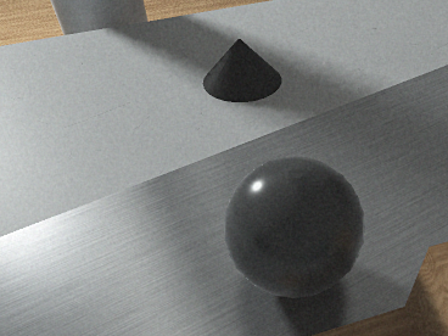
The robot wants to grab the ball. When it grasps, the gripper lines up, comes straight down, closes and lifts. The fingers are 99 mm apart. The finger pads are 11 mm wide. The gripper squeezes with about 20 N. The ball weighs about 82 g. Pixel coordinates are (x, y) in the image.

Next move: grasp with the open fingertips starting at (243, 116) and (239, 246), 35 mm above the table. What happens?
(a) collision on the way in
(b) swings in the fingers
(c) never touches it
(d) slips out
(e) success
a
